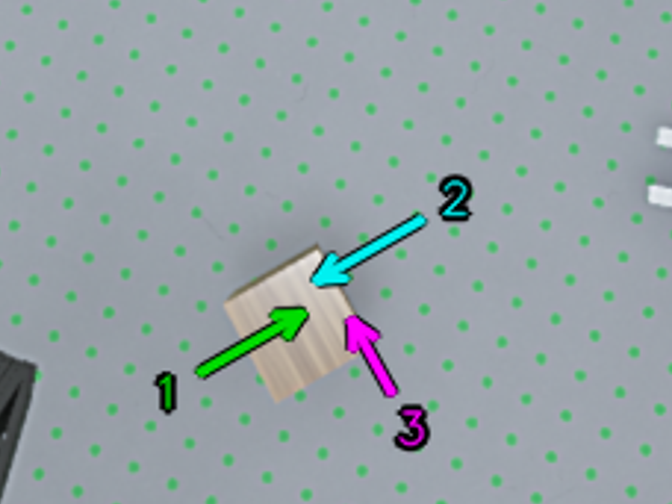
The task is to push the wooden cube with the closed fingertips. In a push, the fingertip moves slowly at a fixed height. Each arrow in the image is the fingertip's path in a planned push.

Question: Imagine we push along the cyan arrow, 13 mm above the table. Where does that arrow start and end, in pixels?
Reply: From (420, 220) to (318, 279)

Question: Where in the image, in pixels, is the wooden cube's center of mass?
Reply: (298, 317)

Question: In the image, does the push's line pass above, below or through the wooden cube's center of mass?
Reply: Above it

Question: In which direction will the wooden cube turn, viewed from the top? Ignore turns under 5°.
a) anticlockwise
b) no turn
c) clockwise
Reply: a
